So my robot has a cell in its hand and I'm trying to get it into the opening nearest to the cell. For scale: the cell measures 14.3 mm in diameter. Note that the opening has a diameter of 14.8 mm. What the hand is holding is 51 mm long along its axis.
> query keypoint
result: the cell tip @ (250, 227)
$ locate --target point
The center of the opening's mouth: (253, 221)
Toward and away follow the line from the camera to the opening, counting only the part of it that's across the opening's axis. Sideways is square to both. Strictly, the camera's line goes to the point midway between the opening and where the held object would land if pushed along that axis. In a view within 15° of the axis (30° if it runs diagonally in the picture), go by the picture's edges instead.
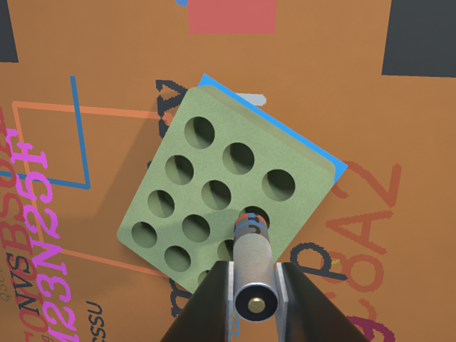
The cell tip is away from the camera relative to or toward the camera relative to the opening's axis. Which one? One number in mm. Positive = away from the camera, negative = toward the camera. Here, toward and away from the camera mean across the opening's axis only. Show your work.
Tip at (250, 227), opening at (253, 221)
Gap along the axis ≈ 9.6 mm
Pushed straight in, it lands at (255, 219)
Its miss has a component of 2.7 px toward the camera
Scale that way ≈ 1.96 px/mm
Offset = 2.7 / 1.96 = 1.4 mm
So: -1.4
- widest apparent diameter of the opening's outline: 33 px
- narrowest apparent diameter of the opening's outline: 29 px
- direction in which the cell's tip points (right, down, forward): [0.01, -0.30, 0.95]
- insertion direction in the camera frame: [0.29, -0.26, 0.92]
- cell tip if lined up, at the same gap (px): (248, 229)
